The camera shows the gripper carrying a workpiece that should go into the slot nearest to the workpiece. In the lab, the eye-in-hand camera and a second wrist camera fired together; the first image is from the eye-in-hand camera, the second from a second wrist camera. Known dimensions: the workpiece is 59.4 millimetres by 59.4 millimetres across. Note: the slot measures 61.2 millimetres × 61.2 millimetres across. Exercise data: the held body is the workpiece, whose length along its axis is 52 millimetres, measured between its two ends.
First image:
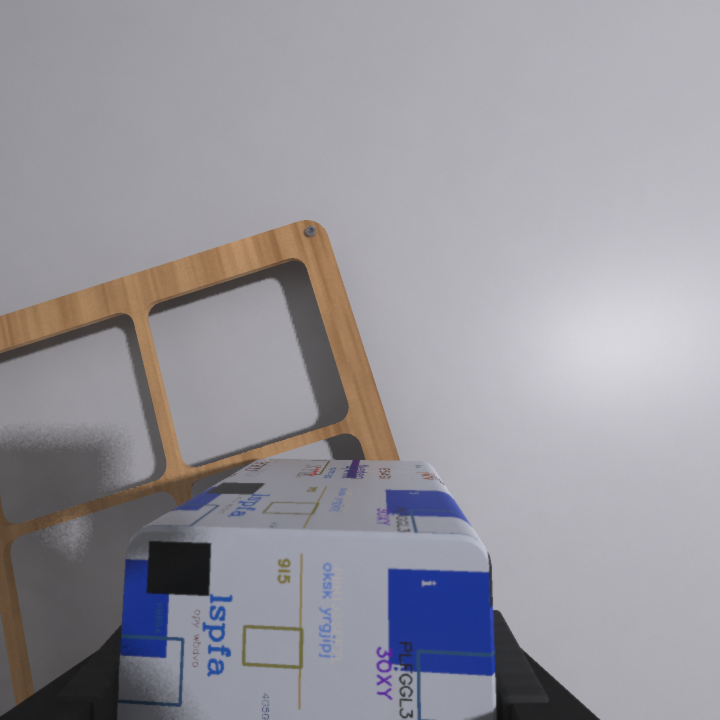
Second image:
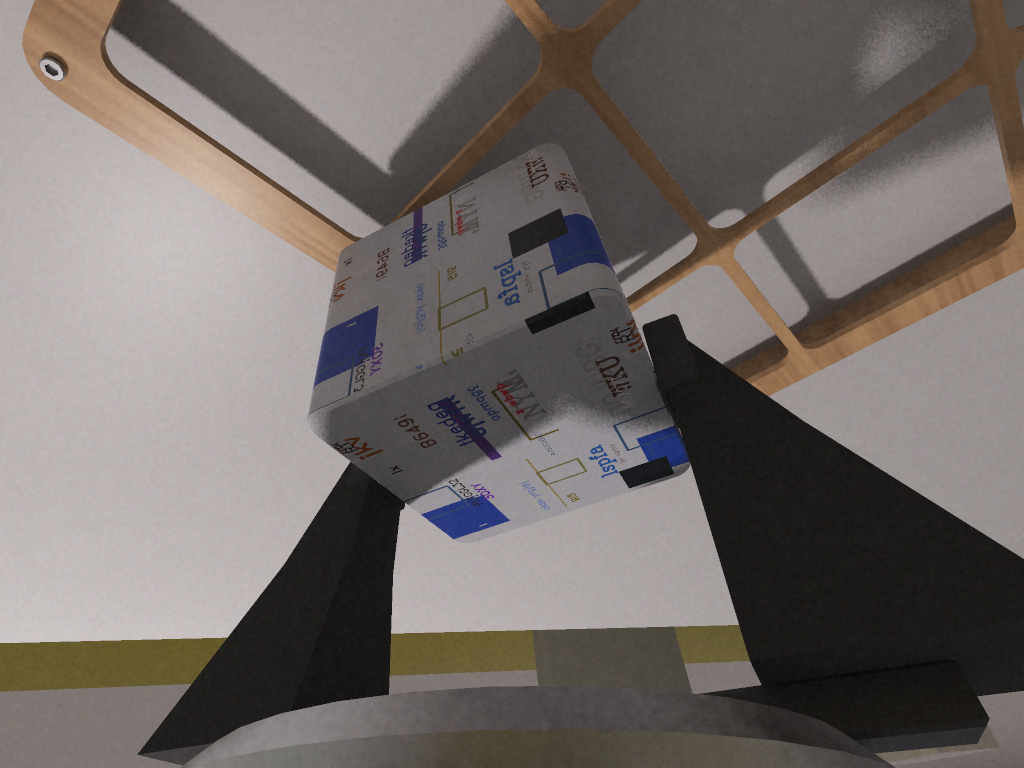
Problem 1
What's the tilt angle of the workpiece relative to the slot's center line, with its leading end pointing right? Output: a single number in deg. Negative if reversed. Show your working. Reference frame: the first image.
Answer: Leading end at (340, 557)
30 mm back along its center line: (323, 628)
If it were straight, that would be at (327, 624)
The difference has a component of 2.4 px left
At about 4.62 px/mm, that's 2.4 / 4.62 = 0.5 mm
Its rear end leans asin(0.5 / 30) = 1° that way, so its leading end points right
So: +1

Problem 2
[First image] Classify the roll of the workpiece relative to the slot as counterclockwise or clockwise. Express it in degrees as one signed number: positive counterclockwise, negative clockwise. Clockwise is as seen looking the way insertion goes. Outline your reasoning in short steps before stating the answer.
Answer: Across its leading end, its midline runs from (249, 554) to (435, 560)
Matched to the slot, that would run from (252, 583) to (430, 530)
So it's rolled about 18° clockwise
So: -18

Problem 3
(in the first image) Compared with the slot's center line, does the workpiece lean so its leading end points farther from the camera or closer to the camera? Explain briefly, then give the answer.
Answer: If it were straight, the workpiece would be seen about 25° from end-on
It's seen about 27° from end-on
Its rear end leans 27 - 25 = 2° farther from the camera, so its leading end points closer to the camera
So: closer

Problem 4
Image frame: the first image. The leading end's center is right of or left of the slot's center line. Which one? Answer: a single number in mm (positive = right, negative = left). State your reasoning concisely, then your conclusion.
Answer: Leading end at (340, 557), slot at (295, 548)
Gap along the axis ≈ 4.9 mm
Pushed straight in, it lands at (341, 549)
Its miss has a component of 44.8 px right
Scale that way ≈ 3.08 px/mm
Offset = 44.8 / 3.08 = 14.5 mm
So: +14.5
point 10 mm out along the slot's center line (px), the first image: (287, 564)
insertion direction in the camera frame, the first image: [0.03, 0.11, 0.99]
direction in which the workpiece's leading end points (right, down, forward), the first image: [0.06, 0.08, 0.99]
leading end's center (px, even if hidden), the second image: (495, 289)
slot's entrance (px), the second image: (547, 254)
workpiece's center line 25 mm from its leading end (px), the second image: (505, 355)
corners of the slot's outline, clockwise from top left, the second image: (379, 259), (565, 75), (707, 249), (535, 366)
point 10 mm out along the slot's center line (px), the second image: (552, 278)
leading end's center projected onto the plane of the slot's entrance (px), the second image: (494, 277)

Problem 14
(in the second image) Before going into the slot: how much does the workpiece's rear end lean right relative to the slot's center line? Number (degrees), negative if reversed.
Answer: +1

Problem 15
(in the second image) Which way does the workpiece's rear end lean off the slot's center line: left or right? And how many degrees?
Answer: 1° right
